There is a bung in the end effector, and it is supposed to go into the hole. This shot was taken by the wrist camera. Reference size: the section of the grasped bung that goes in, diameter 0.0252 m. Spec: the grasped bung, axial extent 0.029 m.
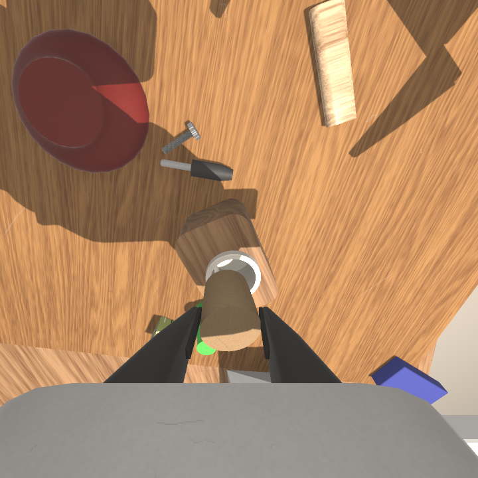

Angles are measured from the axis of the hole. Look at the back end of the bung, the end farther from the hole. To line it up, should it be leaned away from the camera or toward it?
Toward it
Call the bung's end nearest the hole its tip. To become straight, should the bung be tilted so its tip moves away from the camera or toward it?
It should be tilted so its tip moves away from the camera.
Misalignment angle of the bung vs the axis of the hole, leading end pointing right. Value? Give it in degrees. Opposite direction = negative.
-3
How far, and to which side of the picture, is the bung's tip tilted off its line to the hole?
3° to the left
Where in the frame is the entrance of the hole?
[233, 279]
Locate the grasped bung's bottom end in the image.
[226, 287]
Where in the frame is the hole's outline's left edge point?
[210, 280]
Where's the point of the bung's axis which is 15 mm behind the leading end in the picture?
[228, 306]
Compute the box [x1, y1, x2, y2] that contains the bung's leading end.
[205, 269, 247, 303]
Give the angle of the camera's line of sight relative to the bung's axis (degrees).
39
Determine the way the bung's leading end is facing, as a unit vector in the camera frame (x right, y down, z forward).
[-0.12, -0.46, 0.88]
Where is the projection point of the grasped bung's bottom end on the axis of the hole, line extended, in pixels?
[234, 289]
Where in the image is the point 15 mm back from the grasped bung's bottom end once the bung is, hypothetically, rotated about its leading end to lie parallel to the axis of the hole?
[226, 305]
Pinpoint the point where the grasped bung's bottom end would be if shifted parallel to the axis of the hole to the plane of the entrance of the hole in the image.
[226, 277]
